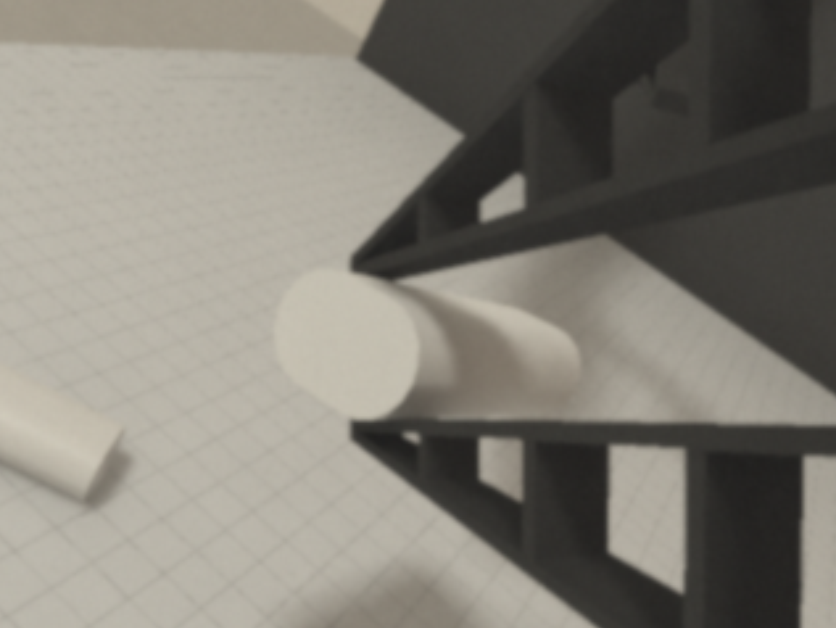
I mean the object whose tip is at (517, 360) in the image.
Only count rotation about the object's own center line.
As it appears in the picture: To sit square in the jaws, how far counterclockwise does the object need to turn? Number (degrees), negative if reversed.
28
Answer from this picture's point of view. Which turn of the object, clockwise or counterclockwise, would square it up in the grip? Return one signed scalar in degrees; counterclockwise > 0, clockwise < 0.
28
